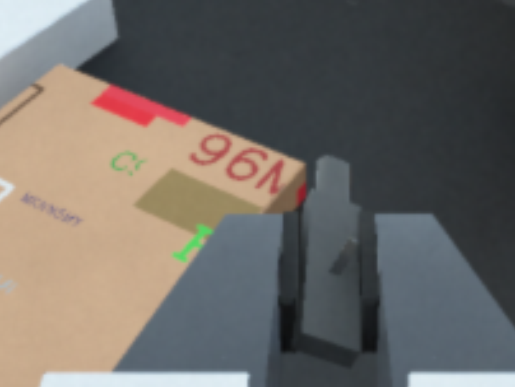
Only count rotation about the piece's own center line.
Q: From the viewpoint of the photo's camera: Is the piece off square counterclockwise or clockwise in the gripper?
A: clockwise
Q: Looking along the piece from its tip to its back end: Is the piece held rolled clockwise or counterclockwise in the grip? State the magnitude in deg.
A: 24 degrees counterclockwise
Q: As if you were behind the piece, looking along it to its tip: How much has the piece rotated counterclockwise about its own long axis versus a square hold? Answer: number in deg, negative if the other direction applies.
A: -24
